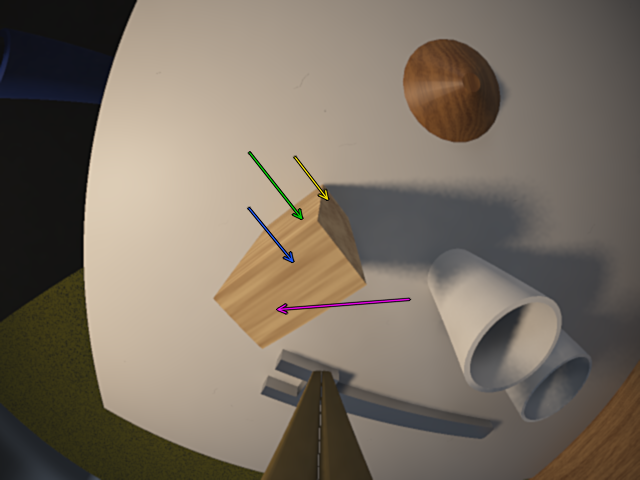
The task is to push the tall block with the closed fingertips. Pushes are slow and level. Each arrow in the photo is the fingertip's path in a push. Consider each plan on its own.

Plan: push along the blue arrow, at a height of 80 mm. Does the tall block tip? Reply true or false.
true

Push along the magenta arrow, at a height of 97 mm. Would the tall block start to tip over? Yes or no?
Yes
